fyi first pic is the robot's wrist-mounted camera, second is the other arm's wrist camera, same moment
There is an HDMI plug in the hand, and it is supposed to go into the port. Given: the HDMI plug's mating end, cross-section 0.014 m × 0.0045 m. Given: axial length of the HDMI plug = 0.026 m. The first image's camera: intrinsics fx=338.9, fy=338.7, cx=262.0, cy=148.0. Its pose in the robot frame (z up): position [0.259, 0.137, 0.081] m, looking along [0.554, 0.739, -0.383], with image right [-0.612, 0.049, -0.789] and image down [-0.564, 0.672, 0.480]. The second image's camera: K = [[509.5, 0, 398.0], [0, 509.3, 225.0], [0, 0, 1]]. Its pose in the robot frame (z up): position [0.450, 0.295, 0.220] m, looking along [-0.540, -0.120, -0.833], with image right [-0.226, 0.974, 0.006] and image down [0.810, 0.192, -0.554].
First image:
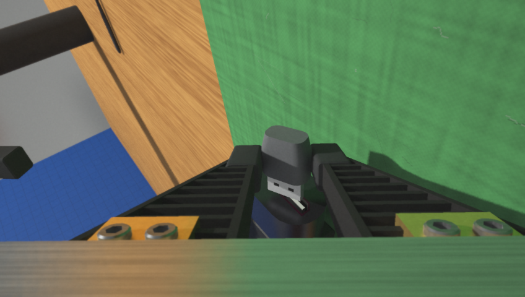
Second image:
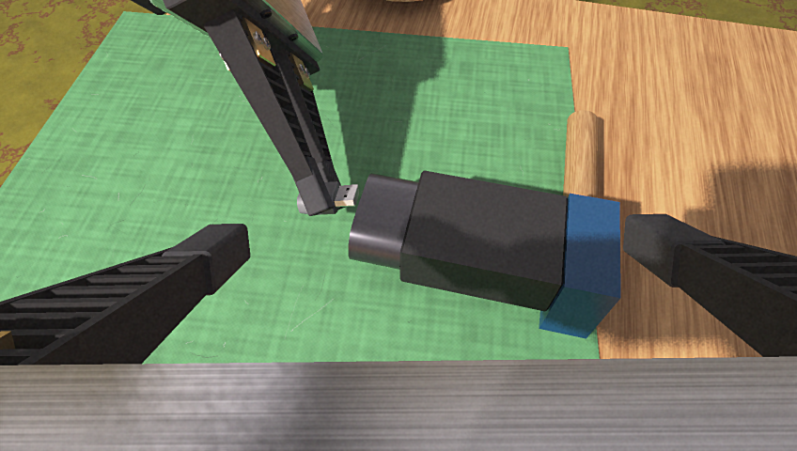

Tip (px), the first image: (286, 192)
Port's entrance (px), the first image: (294, 198)
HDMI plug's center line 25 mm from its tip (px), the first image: (286, 137)
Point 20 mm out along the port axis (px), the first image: (295, 165)
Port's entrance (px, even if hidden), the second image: (366, 198)
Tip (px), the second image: (356, 196)
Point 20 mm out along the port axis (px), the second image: (325, 190)
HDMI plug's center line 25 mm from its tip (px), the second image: (304, 199)
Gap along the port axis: 4.4 mm
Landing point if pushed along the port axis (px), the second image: (365, 197)
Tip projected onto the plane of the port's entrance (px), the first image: (286, 198)

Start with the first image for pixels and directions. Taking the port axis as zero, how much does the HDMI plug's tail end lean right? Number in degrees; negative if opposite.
-1

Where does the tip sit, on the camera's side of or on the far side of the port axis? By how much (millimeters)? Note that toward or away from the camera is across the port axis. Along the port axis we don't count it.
Camera's side, 0.5 mm

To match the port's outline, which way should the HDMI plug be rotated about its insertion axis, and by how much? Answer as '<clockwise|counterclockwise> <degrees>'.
clockwise 21

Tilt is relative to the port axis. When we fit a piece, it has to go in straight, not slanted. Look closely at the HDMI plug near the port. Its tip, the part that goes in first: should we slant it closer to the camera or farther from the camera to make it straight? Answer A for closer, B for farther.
B

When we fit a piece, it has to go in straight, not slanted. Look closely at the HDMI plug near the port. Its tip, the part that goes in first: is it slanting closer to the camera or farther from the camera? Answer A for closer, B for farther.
A

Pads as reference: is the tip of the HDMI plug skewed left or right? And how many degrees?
0°

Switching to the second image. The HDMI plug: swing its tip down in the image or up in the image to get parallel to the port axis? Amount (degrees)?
Down, 14°
